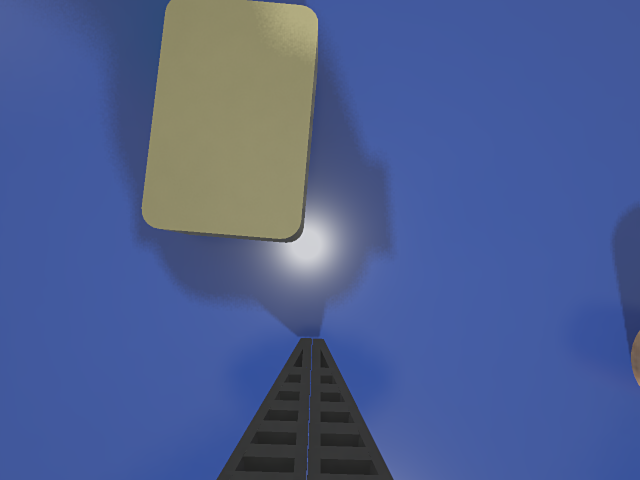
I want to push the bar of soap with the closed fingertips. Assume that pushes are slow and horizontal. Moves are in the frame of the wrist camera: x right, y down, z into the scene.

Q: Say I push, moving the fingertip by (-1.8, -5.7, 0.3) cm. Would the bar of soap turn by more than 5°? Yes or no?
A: No
